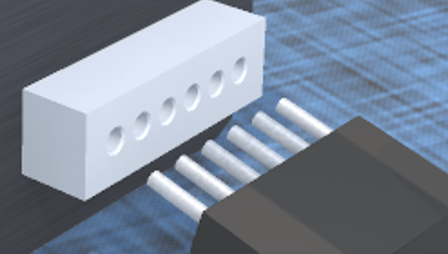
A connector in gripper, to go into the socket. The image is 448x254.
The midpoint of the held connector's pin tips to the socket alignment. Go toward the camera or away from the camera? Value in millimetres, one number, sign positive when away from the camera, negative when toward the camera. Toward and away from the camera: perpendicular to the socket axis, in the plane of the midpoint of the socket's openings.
1.4

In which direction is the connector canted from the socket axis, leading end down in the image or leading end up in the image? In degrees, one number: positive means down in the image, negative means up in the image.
-13.5

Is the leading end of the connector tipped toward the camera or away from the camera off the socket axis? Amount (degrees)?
7.0° toward

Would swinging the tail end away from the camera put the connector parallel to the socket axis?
No

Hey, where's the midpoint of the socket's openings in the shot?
(180, 104)

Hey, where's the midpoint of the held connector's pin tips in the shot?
(219, 139)

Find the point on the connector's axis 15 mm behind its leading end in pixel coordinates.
(321, 211)

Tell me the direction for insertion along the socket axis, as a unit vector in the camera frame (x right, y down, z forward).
[-0.76, -0.20, 0.62]

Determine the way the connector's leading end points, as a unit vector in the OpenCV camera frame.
[-0.72, -0.45, 0.54]

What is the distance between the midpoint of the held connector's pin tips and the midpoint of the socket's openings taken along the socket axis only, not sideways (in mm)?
7.5

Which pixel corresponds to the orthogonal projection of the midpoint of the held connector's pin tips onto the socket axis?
(231, 123)

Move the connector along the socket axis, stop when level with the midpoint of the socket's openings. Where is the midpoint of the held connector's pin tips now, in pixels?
(168, 120)

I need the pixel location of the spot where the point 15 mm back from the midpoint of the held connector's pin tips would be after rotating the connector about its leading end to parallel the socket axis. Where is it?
(329, 181)
